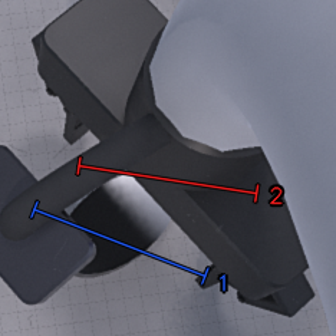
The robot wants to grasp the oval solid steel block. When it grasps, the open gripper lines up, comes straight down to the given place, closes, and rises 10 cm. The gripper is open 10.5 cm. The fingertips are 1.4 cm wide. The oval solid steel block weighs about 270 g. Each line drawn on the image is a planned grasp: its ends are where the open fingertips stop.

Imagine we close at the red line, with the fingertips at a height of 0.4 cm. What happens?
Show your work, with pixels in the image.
Open fingertips: (79, 165) and (256, 193)
Way in: clear.
The fingers overlap it by 0.9 cm from their tips.
They only catch its edge, so the first finger pushes it aside.
Answer: A finger catches its edge, and pushes it aside.
